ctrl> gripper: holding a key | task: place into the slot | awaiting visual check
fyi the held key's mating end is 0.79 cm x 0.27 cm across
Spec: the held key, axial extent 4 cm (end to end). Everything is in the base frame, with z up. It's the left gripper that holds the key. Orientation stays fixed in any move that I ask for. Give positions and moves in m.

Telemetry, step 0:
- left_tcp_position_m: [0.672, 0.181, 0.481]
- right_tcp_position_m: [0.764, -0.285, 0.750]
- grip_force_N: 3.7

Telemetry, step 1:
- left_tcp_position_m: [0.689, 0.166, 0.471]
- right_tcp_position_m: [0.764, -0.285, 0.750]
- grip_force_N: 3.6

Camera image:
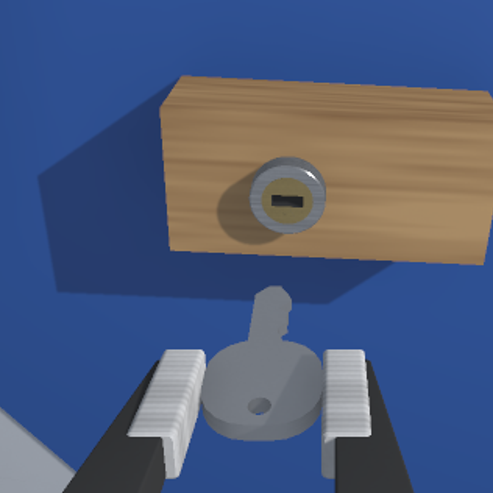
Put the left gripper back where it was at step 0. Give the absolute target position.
[0.672, 0.181, 0.481]
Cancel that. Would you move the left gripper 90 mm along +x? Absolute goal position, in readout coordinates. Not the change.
[0.779, 0.166, 0.471]
